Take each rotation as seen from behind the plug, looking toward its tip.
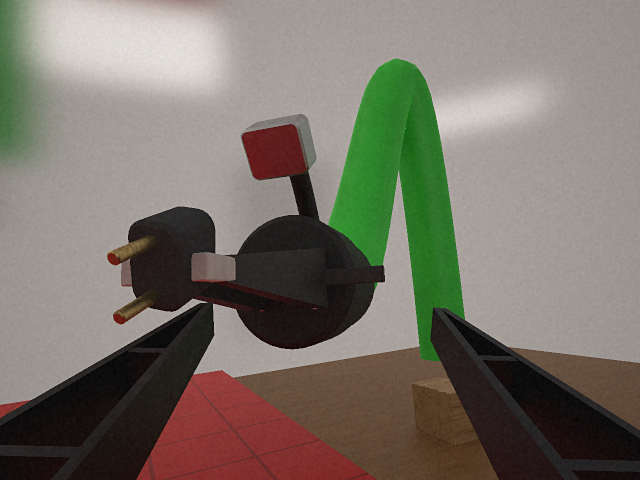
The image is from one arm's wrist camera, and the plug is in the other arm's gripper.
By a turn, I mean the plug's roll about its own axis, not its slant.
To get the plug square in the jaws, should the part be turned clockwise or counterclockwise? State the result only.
clockwise
